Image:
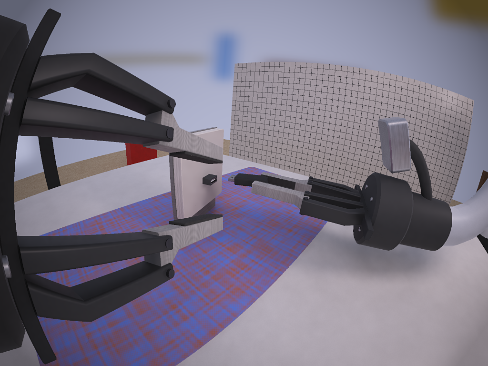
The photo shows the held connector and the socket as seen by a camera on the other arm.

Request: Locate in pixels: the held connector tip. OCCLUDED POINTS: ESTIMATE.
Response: (229, 178)
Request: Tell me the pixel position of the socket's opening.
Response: (213, 180)
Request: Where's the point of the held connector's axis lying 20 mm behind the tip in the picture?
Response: (245, 179)
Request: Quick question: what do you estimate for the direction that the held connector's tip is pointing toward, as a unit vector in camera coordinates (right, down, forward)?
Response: [-0.95, -0.11, 0.29]
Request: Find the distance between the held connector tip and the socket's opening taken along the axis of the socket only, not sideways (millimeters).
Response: 20.3
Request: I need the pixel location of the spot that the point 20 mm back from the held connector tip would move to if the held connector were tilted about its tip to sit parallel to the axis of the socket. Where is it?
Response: (244, 181)
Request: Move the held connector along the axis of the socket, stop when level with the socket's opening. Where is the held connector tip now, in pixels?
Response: (215, 175)
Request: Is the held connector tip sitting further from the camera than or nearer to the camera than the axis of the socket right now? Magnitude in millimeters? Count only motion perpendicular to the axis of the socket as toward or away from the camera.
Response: Hard to tell from this view: somewhere between 6.0 mm nearer and 6.0 mm further. A closer look or another angle would help.
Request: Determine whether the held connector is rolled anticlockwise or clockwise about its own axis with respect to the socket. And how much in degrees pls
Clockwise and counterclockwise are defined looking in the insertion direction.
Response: Can't tell exactly from this view: somewhere between 23.0° clockwise and 18.0° anticlockwise. I'd look again from closer, or from another side.
